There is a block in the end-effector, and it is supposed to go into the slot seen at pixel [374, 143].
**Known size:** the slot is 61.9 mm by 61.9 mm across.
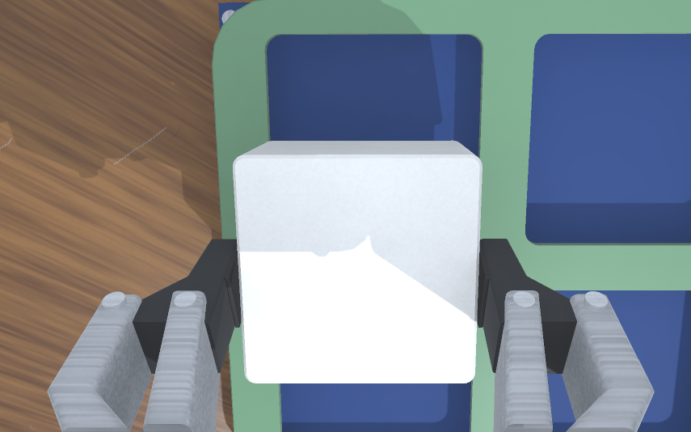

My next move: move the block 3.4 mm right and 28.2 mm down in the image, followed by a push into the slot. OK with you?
Not yet. That move goes the wrong way. Move the block 3.4 mm right and 28.2 mm up in the image. Then guide it straight in.
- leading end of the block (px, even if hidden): (363, 237)
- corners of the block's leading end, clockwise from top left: (264, 143), (460, 142), (455, 325), (272, 325)
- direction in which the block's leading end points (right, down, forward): [0.00, -0.20, 0.98]

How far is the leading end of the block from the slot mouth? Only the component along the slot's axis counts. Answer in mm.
Hard to tell from nearly end-on: about 0 to 14 mm. A look from the side would help.
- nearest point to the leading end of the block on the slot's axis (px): (374, 143)
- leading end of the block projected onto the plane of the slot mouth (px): (363, 237)
